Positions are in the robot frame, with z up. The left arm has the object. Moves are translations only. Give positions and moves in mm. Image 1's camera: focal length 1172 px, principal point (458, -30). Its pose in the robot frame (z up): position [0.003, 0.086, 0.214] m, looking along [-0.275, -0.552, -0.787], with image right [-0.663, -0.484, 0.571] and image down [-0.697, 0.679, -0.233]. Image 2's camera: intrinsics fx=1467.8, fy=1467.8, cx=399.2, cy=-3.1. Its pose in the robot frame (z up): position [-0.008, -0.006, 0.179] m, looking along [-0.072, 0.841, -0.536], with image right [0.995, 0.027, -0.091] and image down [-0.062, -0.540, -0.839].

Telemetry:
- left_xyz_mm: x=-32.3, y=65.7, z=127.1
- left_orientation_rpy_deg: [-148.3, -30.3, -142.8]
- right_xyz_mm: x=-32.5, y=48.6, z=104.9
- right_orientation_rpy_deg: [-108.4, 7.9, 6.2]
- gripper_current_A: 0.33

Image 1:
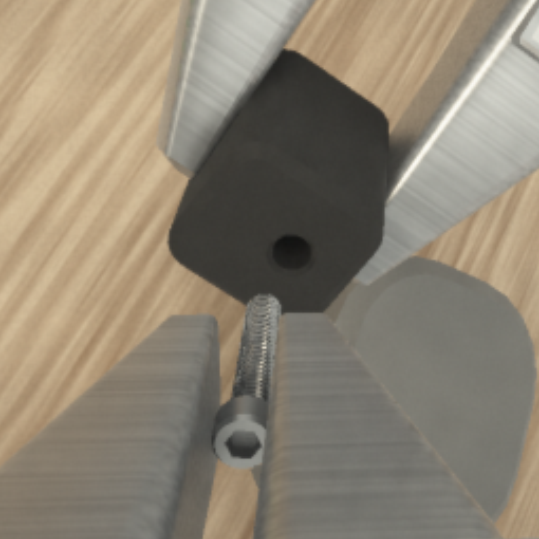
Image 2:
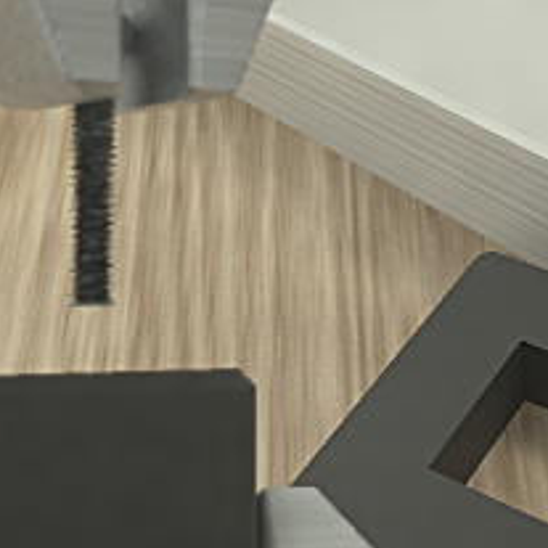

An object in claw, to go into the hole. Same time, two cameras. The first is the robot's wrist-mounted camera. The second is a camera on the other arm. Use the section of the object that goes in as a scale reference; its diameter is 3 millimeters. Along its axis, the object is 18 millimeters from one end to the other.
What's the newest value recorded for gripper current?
0.33 A
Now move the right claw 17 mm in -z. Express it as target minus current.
x=0.0, y=0.0, z=-17.0
